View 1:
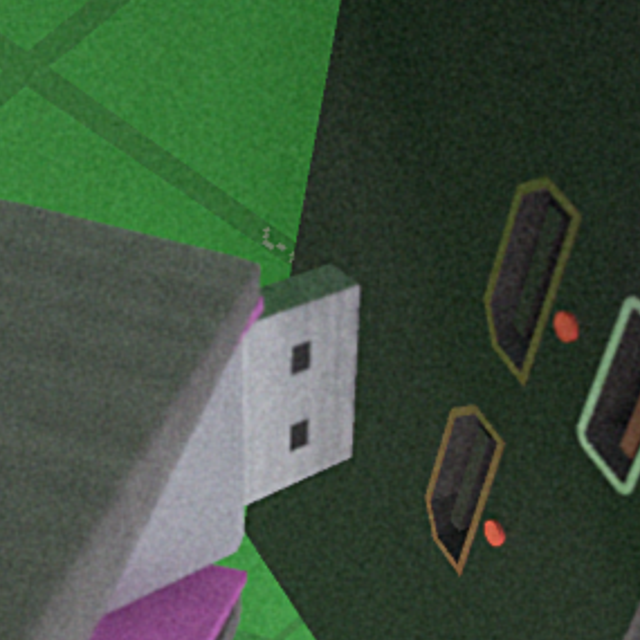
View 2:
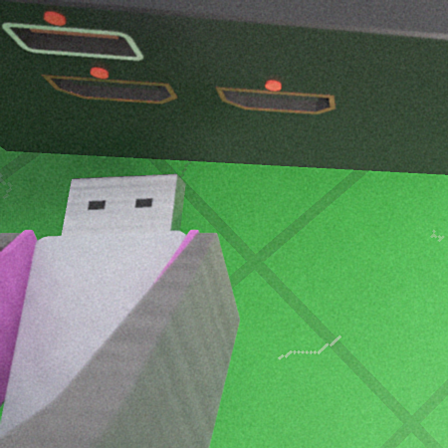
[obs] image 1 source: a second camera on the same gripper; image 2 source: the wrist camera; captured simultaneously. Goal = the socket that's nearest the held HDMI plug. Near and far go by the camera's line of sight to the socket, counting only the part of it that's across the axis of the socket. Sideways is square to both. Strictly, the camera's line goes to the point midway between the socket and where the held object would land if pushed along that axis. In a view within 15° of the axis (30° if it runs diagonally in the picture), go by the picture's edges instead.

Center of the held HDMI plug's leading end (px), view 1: (336, 355)
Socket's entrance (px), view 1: (526, 274)
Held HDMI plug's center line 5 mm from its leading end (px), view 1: (266, 382)
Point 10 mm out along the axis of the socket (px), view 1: (394, 302)
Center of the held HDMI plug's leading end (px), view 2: (133, 183)
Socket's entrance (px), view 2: (115, 90)
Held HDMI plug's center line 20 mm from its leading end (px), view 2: (112, 324)
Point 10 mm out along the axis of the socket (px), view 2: (107, 157)
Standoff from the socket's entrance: 1.35 cm
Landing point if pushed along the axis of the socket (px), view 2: (143, 92)
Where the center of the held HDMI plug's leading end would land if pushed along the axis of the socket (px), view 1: (514, 313)

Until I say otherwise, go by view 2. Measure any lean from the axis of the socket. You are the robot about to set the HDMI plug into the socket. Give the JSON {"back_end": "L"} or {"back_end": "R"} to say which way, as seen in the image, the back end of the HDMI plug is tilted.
{"back_end": "L"}

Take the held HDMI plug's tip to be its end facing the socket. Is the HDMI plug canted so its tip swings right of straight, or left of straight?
Right

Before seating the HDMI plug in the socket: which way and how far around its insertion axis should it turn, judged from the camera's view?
clockwise 9°

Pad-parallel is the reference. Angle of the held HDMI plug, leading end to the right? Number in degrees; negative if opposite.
-3

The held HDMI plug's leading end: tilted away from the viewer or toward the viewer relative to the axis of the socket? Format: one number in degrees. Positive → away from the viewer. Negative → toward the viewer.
9

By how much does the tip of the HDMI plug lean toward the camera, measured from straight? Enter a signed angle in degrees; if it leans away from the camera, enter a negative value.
-9°
